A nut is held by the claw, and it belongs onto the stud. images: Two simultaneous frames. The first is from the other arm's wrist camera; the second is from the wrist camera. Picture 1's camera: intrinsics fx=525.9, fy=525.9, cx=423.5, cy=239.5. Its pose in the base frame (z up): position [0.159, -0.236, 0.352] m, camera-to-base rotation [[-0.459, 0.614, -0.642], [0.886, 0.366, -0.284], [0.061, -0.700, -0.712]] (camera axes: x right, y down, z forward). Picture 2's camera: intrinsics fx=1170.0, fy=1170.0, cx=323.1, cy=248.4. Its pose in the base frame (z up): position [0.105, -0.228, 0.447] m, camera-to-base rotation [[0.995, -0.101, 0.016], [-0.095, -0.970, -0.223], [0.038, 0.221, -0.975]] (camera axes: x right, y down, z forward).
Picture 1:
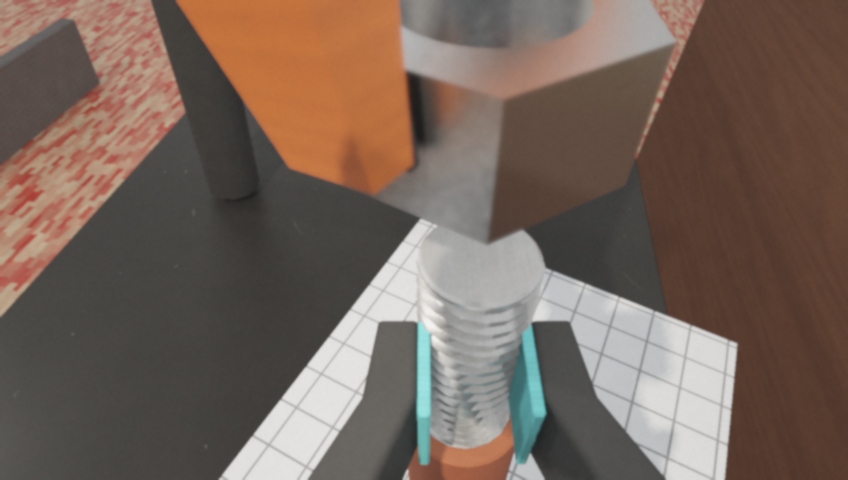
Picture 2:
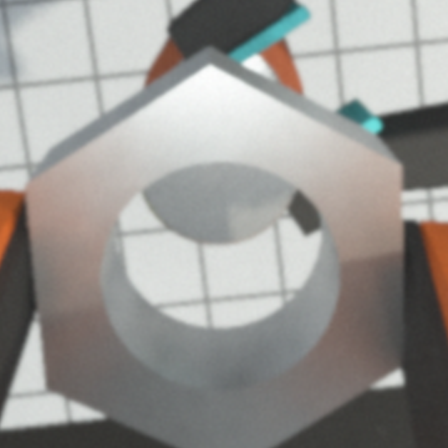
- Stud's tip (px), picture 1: x=480, y=255
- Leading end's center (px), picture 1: x=477, y=137
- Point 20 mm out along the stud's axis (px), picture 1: x=490, y=168
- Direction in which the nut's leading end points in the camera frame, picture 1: [0.01, 0.68, 0.73]
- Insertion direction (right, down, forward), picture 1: [0.00, 0.70, 0.71]
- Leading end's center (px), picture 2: x=219, y=230
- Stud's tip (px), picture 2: x=217, y=168
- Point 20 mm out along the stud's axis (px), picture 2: x=214, y=201
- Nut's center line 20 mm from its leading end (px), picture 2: x=221, y=277
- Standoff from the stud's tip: 25.2 mm
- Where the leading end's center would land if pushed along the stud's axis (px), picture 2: x=222, y=184
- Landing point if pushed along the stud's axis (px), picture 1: x=467, y=252

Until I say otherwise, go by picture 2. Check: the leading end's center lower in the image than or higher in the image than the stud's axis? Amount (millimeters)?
Lower, 2.4 mm

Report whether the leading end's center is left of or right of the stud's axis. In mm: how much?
Right, 0.6 mm

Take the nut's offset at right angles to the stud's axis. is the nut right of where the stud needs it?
yes

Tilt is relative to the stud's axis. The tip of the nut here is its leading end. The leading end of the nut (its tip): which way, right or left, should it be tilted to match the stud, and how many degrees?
Right, 2°

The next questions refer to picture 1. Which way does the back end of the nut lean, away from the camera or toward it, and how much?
Toward the camera, 2 degrees.
